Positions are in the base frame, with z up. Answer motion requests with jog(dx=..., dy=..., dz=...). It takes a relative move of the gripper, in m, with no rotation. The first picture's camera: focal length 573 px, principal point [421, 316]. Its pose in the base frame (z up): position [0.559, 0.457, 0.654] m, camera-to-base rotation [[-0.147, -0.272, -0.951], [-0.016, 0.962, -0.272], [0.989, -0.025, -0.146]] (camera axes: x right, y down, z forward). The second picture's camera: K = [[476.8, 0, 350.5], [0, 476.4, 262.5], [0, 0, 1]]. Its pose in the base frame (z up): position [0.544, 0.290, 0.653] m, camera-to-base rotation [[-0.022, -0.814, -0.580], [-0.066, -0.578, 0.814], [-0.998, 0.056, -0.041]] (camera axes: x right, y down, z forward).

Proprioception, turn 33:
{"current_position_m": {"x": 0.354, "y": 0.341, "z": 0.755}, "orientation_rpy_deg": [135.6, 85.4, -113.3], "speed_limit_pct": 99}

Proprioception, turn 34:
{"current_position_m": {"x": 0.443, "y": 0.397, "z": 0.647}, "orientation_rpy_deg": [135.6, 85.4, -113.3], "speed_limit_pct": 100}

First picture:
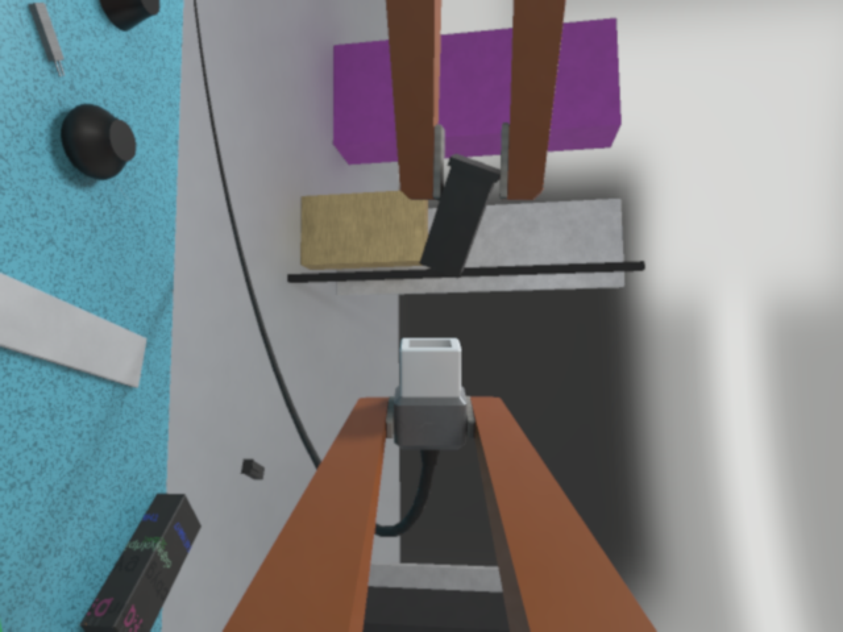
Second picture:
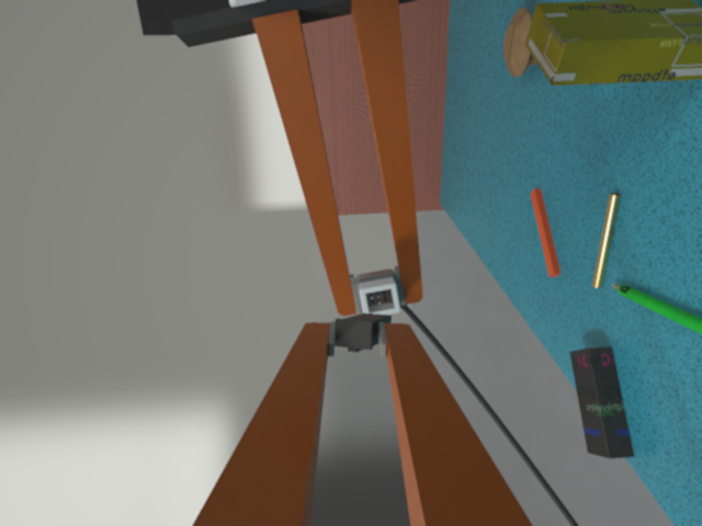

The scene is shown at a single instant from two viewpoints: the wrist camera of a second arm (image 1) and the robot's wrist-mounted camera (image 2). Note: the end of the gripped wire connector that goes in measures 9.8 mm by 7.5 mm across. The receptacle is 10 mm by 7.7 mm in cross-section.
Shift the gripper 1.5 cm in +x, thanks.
jog(dx=0.015, dy=0.000, dz=0.000)
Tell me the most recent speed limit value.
100%
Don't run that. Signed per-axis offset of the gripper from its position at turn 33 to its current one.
{"x": 0.089, "y": 0.056, "z": -0.108}
